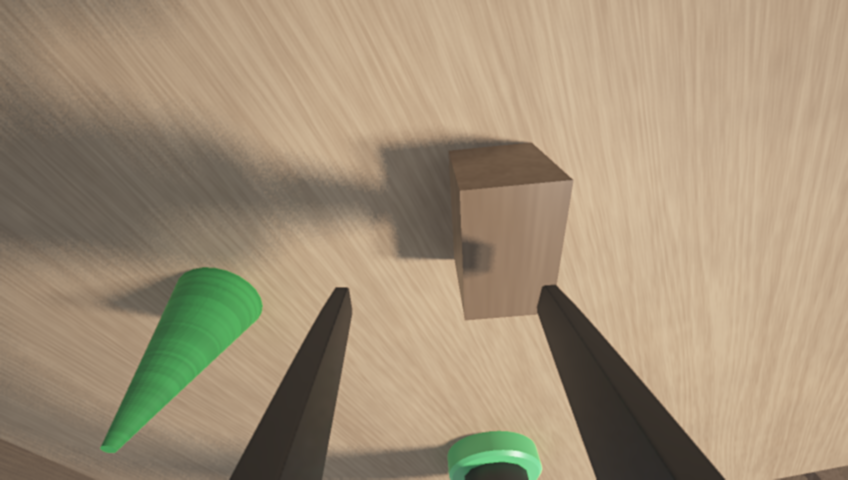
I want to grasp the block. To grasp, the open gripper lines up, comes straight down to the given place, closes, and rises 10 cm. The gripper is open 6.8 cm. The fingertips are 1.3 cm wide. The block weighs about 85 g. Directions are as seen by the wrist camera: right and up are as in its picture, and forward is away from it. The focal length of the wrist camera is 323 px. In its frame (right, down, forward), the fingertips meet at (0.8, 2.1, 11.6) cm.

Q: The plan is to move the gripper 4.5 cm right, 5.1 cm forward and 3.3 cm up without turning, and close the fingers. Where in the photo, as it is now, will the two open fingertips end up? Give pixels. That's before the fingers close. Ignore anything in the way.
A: (461, 217) and (591, 216)

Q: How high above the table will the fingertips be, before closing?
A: 1.4 cm

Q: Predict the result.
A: A finger hits the block on the way in.
